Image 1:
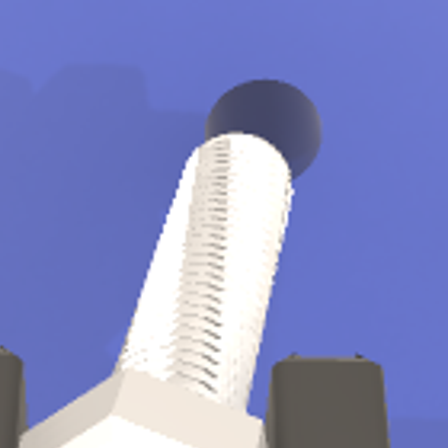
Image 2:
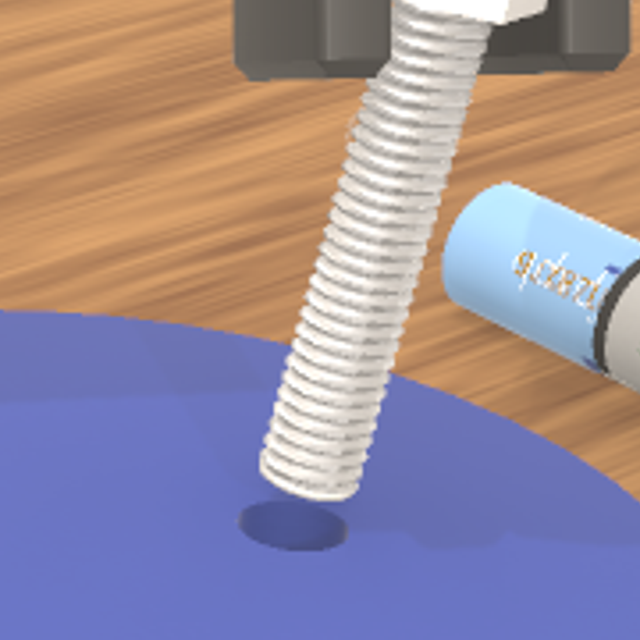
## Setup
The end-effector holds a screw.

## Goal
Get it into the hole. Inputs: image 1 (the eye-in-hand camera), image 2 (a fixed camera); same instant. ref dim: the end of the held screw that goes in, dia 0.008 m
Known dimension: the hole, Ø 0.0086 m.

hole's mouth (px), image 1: [263, 134]
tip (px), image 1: [238, 181]
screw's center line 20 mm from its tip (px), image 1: [203, 308]
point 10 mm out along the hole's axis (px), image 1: [270, 192]
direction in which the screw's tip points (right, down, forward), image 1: [0.17, -0.47, 0.87]
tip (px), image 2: [306, 479]
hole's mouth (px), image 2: [293, 526]
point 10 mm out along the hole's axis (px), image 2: [307, 407]
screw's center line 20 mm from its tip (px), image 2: [374, 241]
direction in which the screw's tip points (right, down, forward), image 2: [-0.21, 0.89, 0.40]
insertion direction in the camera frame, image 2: [-0.07, 0.90, 0.42]
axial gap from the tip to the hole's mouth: 2.6 mm
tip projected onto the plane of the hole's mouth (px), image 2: [302, 509]
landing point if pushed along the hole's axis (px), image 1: [237, 167]
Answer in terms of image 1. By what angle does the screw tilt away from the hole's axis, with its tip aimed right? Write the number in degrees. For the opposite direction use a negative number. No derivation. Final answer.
8
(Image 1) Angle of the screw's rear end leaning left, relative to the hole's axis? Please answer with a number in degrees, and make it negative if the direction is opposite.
8
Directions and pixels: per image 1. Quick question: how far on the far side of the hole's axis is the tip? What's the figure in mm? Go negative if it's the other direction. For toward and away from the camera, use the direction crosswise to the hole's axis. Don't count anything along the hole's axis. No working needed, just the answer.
2.3
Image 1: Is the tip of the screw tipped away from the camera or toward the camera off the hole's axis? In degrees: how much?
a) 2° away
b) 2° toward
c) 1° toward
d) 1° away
a
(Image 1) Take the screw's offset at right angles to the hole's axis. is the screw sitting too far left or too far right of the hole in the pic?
too far left
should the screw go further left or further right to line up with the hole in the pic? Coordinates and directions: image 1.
further right
